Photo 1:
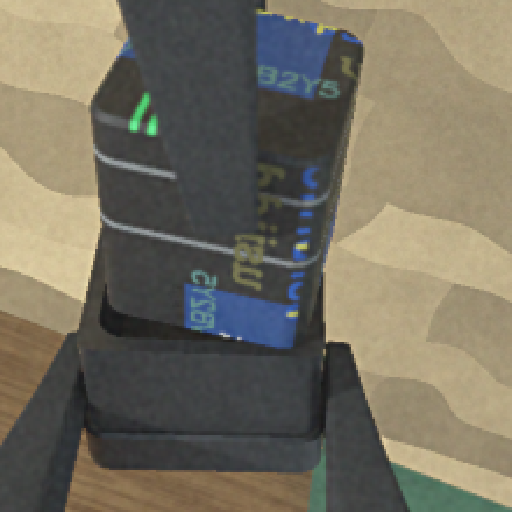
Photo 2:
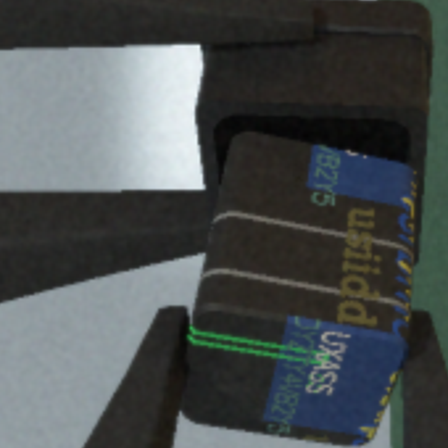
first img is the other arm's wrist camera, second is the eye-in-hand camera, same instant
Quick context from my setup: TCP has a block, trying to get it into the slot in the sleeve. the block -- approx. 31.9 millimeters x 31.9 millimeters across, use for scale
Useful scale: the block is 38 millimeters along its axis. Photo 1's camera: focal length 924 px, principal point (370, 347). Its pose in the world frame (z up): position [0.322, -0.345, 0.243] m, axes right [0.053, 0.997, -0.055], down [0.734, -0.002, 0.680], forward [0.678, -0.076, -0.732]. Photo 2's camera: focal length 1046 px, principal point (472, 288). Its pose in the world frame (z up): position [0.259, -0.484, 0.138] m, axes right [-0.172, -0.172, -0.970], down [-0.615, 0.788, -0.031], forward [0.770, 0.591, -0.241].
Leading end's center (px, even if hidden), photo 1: (227, 263)
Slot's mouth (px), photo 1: (210, 268)
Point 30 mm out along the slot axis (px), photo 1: (205, 116)
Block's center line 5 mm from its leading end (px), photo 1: (228, 241)
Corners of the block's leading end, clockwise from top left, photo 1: (164, 185), (331, 222), (297, 351), (107, 309)
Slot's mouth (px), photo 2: (315, 191)
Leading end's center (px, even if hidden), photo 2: (313, 209)
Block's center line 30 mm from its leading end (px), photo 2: (295, 343)
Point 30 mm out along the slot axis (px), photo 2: (307, 319)
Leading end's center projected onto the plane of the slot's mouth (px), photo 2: (313, 203)
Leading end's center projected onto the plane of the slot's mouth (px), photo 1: (227, 269)
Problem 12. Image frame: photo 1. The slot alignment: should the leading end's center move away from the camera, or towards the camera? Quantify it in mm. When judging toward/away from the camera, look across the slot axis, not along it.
Away, 0.5 mm
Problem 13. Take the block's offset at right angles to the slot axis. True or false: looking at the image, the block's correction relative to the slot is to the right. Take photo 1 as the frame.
False
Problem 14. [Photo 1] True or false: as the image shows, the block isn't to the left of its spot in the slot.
True
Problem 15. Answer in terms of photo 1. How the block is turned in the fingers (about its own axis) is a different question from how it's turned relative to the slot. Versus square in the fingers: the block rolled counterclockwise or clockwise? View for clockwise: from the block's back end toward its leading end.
Clockwise
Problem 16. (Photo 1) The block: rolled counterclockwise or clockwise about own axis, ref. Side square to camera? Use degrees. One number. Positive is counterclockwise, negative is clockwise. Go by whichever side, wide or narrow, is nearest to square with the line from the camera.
-12
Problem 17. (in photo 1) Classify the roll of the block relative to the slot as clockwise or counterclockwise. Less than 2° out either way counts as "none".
Clockwise
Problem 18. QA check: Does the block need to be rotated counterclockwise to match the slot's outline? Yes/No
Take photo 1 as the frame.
Yes
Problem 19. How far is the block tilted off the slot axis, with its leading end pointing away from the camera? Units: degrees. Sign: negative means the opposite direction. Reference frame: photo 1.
3
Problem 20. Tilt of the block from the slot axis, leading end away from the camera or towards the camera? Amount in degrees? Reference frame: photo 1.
Away, 3°
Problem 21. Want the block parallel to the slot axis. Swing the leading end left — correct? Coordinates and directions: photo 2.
Yes
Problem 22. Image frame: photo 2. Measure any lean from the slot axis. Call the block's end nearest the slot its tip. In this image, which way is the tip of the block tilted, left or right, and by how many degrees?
Right, 3 degrees
